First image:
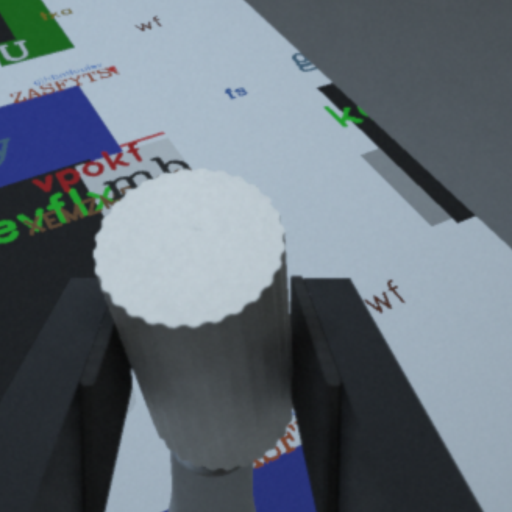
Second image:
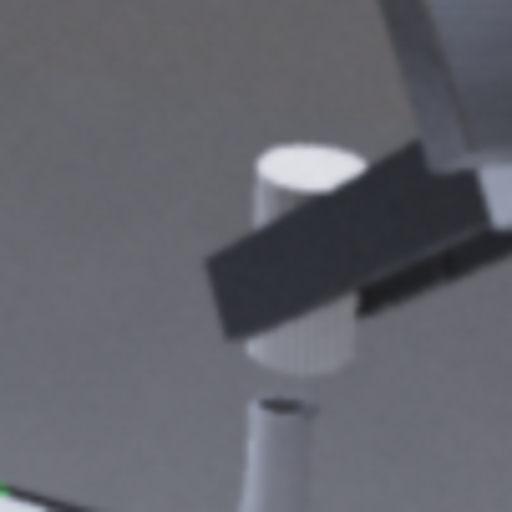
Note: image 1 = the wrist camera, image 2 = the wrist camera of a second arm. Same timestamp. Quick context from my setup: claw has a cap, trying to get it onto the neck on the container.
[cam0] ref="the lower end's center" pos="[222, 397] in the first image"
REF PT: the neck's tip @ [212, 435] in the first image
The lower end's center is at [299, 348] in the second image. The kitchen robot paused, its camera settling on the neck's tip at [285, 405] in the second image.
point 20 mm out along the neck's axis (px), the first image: [212, 336]
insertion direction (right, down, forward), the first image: [0.00, 0.76, 0.65]
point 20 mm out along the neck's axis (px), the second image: [293, 287]
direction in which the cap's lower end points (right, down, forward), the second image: [-0.01, 0.82, 0.57]
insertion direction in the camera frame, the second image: [-0.02, 0.91, 0.42]
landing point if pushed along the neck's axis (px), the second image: [294, 406]
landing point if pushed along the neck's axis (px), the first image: [221, 443]
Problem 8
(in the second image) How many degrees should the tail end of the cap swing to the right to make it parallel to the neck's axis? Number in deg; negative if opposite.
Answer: 0
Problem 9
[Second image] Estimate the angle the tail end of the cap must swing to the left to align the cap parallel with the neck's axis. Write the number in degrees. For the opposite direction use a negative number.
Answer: 0
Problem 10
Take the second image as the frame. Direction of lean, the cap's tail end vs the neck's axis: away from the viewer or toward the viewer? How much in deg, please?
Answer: toward, 10°
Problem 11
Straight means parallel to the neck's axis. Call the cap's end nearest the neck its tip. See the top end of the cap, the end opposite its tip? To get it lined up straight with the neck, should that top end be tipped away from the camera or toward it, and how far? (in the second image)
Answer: Away from the camera, 10 degrees.
